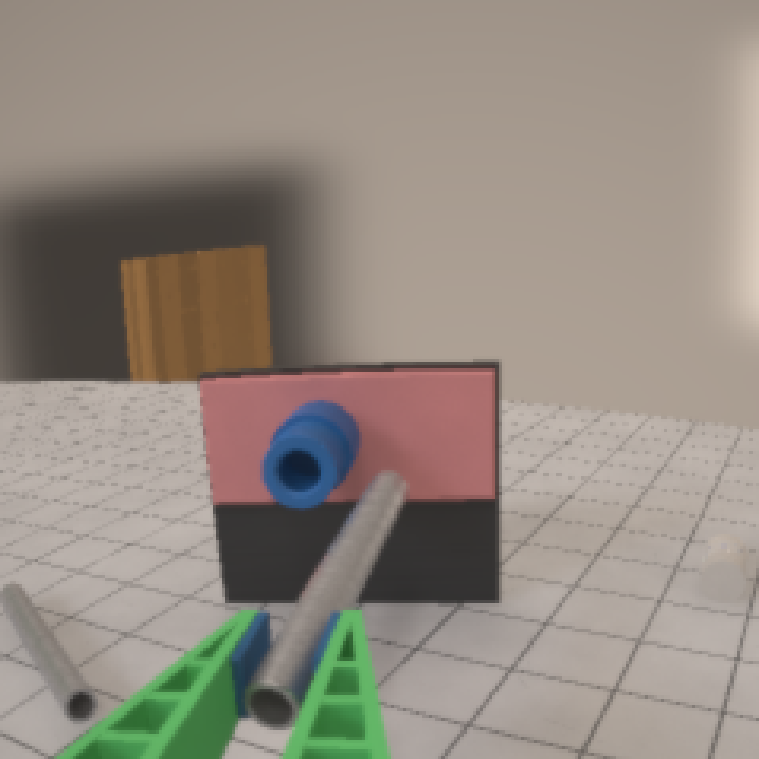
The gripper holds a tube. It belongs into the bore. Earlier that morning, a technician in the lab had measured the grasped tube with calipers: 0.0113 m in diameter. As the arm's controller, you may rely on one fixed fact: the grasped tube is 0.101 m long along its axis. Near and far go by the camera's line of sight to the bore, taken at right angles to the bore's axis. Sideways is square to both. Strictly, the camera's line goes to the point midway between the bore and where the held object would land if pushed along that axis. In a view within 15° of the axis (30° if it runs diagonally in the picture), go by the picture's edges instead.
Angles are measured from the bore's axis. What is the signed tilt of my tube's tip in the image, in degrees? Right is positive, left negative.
4°
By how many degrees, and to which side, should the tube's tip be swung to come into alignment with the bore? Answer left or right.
4 degrees, left
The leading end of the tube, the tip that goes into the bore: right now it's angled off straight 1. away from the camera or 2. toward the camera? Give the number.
2
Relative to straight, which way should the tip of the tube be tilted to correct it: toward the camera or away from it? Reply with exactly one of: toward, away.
away
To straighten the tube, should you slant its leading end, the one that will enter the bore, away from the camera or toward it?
away
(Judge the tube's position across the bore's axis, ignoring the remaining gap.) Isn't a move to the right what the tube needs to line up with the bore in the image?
No
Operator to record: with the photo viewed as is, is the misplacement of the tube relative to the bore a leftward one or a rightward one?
Rightward
